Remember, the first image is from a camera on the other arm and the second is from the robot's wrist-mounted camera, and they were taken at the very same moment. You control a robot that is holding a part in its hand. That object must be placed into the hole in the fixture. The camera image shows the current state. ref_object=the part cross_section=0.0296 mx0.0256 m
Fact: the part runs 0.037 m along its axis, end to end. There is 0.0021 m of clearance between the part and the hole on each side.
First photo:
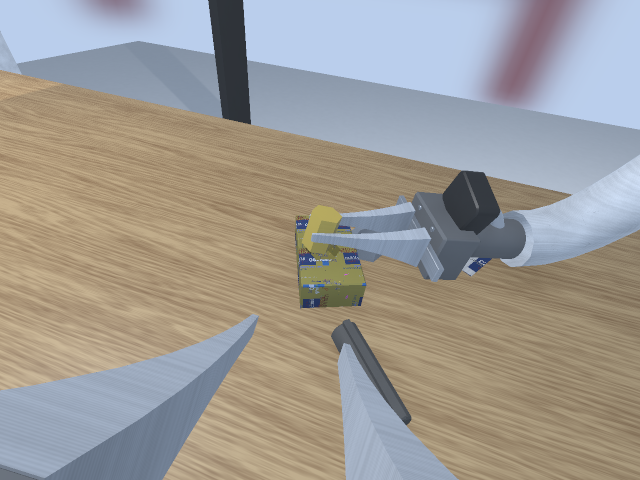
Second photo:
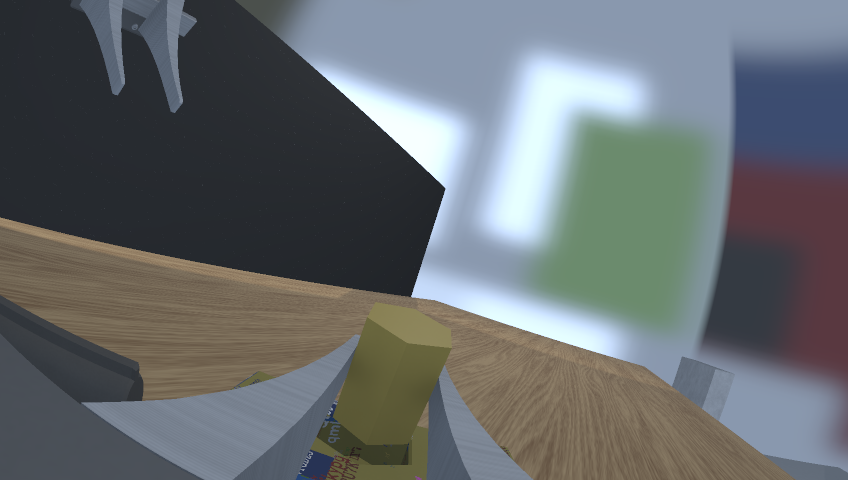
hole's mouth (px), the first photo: (323, 248)
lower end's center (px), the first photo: (316, 244)
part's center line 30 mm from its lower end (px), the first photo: (325, 220)
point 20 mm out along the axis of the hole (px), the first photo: (325, 233)
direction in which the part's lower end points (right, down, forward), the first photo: [-0.29, 0.77, 0.57]
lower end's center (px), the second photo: (373, 418)
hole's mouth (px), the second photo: (364, 438)
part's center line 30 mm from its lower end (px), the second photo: (403, 344)
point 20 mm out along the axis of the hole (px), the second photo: (382, 383)
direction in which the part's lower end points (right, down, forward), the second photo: [-0.35, 0.93, 0.14]
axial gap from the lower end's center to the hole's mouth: 4.4 mm
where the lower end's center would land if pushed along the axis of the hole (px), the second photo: (370, 429)
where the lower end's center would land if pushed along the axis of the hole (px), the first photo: (315, 247)
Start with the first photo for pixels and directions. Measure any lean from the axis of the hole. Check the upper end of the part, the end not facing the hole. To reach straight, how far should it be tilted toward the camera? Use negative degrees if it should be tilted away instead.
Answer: 5°
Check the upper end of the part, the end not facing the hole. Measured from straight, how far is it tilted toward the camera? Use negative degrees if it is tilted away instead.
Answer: -5°
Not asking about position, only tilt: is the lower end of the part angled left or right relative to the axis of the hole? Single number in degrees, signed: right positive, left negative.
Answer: -12
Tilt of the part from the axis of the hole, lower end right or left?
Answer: left
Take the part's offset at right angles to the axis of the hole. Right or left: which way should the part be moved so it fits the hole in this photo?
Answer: right
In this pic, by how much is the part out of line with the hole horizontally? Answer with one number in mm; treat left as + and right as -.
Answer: +7.7 mm
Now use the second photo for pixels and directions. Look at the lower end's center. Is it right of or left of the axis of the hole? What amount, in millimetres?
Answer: right, 0.9 mm
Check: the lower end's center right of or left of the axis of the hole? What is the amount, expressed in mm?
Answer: right, 0.9 mm
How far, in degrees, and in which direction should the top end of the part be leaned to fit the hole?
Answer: 3° to the left
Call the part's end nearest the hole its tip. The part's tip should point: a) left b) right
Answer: b
